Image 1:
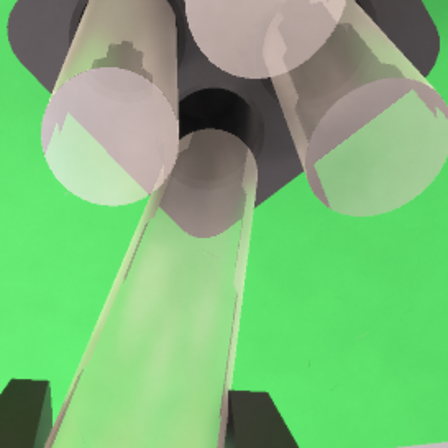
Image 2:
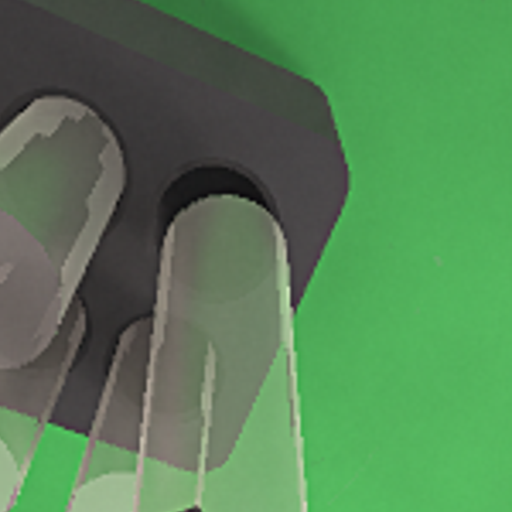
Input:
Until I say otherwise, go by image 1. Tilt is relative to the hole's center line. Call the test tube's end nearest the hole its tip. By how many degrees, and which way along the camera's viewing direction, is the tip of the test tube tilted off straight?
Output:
4.0° away from the camera

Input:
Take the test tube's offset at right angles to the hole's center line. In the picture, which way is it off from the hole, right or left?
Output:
left

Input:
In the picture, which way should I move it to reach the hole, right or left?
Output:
right

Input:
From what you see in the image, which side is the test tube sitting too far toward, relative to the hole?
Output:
The left

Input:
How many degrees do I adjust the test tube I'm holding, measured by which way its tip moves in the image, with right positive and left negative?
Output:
-8.2°

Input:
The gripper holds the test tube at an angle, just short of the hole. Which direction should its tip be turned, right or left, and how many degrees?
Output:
Left, 8.2 degrees

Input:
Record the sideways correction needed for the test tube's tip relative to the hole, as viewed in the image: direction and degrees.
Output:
Left, 8.2°

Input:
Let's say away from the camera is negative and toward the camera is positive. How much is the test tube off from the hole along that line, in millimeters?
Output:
-3.3 mm
